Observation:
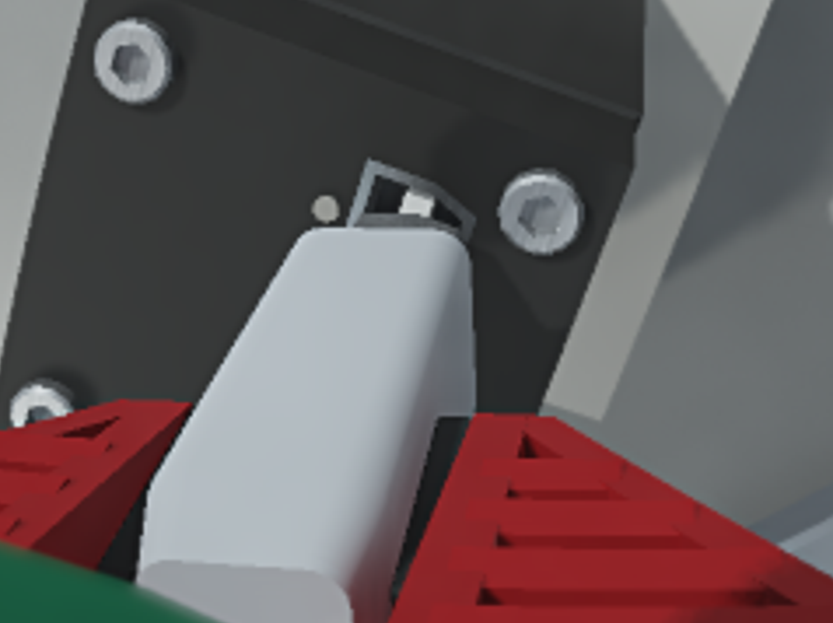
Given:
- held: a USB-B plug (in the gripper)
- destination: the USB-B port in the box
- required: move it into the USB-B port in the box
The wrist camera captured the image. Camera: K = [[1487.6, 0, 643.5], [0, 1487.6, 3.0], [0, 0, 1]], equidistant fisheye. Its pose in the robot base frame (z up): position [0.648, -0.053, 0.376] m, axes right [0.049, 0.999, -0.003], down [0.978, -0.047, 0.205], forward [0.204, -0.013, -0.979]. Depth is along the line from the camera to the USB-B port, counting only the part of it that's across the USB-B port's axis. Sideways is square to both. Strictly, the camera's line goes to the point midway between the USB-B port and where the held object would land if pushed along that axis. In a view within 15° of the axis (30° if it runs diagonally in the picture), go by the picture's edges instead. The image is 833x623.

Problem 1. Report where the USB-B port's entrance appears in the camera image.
(405, 236)

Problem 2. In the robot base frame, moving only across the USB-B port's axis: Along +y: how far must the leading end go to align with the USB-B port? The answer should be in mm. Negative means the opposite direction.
-1.0

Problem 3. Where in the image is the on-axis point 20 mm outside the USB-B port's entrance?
(359, 344)

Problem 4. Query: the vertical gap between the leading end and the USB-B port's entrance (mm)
4.0 mm

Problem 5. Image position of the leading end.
(411, 262)

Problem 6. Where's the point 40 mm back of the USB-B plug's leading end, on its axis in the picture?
(299, 548)

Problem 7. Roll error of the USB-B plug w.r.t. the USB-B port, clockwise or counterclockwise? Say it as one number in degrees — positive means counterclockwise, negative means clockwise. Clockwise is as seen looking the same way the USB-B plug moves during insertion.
+20

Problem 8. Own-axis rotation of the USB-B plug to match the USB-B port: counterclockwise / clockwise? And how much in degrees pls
clockwise, 20 degrees

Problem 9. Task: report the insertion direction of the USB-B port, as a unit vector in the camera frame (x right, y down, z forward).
[0.00, -0.20, 0.98]

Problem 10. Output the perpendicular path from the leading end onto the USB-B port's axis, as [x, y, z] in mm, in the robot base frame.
[-0.5, -1.0, 0.0]

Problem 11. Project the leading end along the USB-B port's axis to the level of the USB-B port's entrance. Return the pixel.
(419, 242)

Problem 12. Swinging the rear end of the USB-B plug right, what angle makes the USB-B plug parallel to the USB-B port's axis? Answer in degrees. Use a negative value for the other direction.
0

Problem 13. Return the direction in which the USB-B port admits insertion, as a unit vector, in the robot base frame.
[0.00, 0.00, -1.00]

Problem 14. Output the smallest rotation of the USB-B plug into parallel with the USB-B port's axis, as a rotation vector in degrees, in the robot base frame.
[0, 0, 0]

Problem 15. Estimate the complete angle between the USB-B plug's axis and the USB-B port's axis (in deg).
0 degrees
